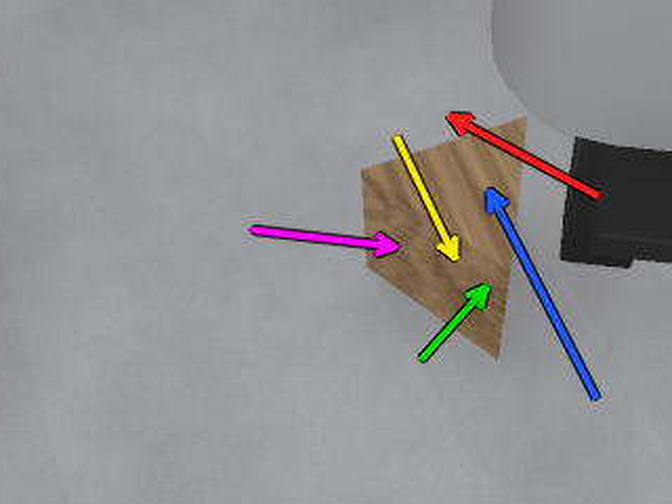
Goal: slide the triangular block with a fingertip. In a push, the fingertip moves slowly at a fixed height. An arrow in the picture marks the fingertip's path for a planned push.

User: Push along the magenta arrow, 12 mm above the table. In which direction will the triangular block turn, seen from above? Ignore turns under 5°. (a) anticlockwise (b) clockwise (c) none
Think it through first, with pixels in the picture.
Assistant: The push goes from (253, 230) to (394, 246).
In the picture, it goes mostly right.
The center of mass is at (462, 234). Projected to the push's height, it's at (461, 254).
The push's line passes through the center of mass.
Pushing right, through the center of mass, slides it with almost no turn.
Answer: c
